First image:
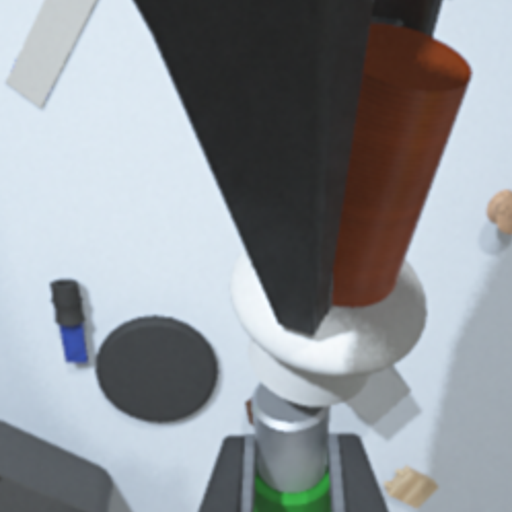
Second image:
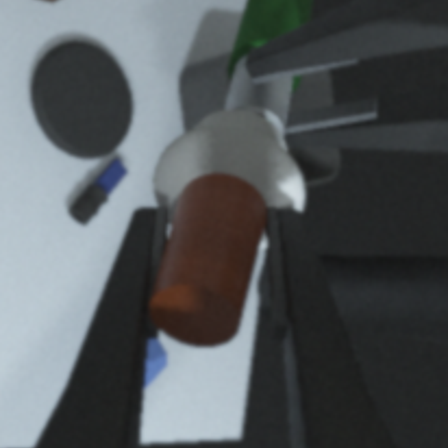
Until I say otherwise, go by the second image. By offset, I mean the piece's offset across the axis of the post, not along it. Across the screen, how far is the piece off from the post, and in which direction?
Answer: 2.4 mm to the left
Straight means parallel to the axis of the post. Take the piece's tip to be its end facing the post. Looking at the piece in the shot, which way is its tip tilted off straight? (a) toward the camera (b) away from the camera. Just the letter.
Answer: b
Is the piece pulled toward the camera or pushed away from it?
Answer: pulled
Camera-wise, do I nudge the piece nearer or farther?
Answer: farther
